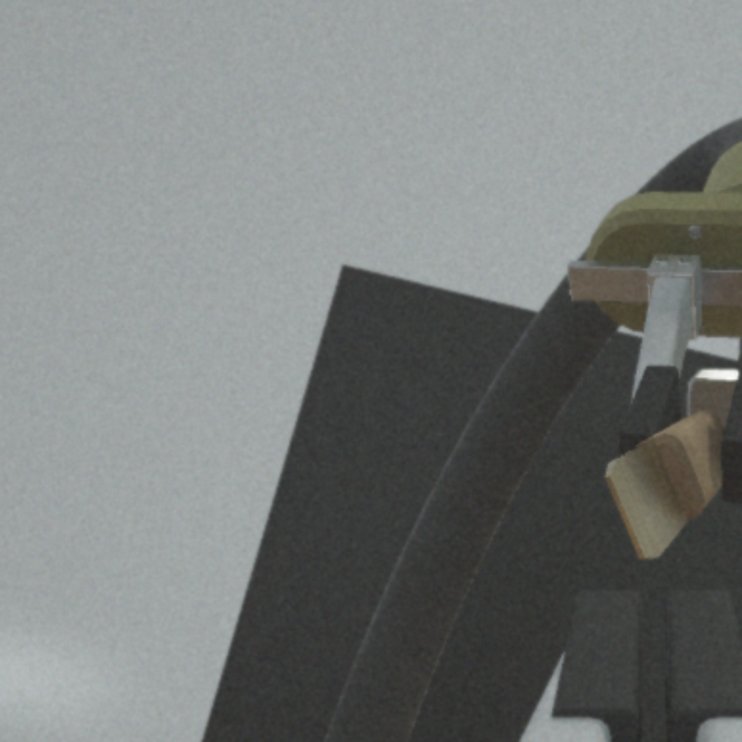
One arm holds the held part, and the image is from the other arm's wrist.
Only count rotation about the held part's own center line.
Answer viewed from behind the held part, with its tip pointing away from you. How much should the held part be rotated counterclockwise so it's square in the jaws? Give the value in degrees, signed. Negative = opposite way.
26
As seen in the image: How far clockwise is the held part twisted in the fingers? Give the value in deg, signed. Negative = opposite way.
-26
